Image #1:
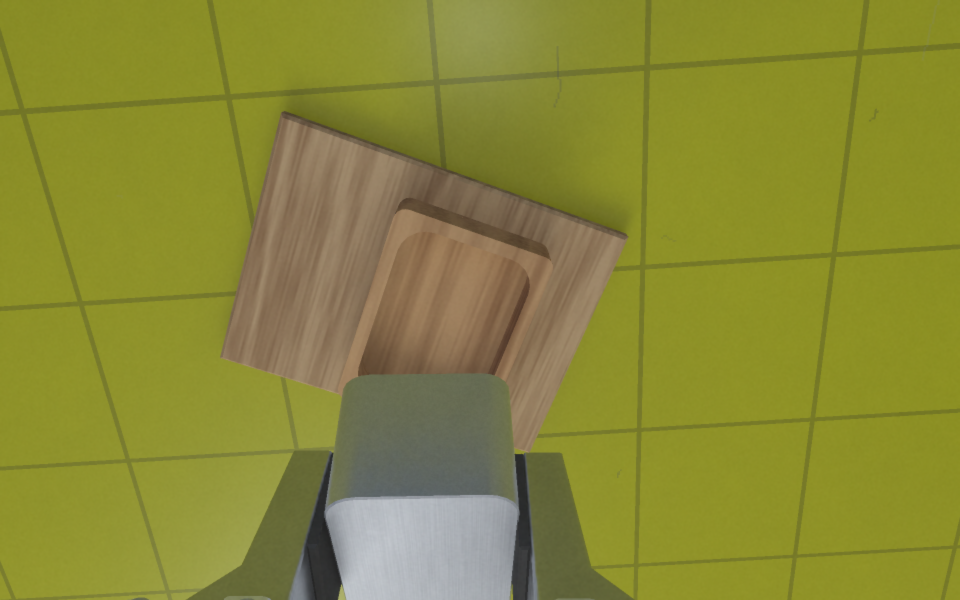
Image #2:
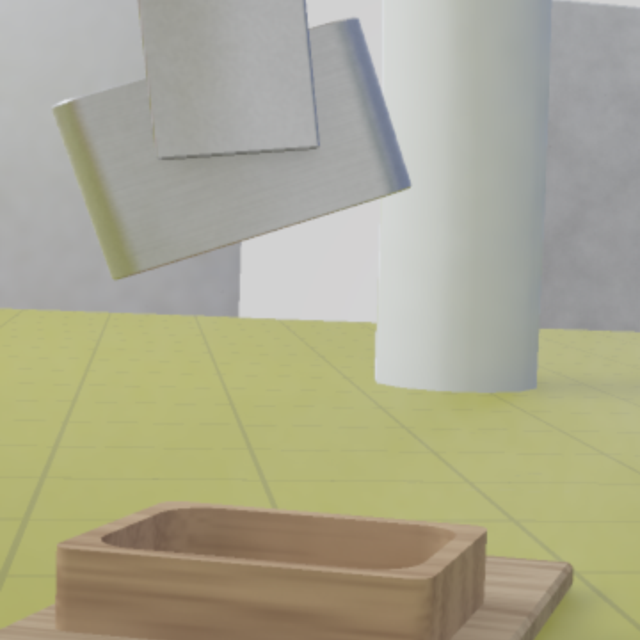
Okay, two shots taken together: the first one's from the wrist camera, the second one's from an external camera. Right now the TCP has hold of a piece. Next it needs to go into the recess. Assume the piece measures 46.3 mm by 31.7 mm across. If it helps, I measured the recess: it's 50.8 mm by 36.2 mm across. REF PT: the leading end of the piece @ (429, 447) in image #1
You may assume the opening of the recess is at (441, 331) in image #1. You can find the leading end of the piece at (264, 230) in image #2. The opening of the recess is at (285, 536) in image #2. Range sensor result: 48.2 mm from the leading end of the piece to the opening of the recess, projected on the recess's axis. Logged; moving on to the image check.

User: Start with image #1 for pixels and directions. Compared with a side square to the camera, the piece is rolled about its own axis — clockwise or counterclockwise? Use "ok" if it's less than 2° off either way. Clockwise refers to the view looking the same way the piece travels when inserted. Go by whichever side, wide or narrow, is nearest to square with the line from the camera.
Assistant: counterclockwise

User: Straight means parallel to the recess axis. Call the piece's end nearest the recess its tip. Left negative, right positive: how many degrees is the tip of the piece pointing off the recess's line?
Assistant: -3.8°

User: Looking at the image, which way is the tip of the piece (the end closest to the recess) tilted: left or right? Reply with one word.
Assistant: left

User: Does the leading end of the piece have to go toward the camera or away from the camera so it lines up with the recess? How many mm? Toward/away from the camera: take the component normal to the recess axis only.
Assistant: toward, 5 mm

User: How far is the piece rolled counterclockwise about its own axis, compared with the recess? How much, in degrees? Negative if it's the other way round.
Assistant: 19.4

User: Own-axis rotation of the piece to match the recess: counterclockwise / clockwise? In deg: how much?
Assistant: clockwise, 19.4°

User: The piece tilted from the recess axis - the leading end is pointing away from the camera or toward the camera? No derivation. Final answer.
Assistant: toward

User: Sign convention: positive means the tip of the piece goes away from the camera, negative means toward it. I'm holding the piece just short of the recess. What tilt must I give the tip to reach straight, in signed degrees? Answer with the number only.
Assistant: 20.2

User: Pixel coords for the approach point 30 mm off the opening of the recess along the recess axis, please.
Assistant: (435, 385)

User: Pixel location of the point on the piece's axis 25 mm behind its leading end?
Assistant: (426, 562)

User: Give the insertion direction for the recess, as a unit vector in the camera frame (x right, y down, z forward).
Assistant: [-0.01, -0.37, 0.93]

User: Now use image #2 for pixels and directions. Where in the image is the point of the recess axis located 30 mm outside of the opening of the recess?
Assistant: (291, 348)

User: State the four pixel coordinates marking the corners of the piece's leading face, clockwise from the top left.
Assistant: (109, 283), (128, 269), (398, 185), (416, 187)

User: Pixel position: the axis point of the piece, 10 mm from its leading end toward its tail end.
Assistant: (243, 168)

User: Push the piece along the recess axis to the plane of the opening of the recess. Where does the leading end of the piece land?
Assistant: (254, 535)

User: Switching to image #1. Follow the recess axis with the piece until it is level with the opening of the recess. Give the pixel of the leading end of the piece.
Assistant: (440, 347)
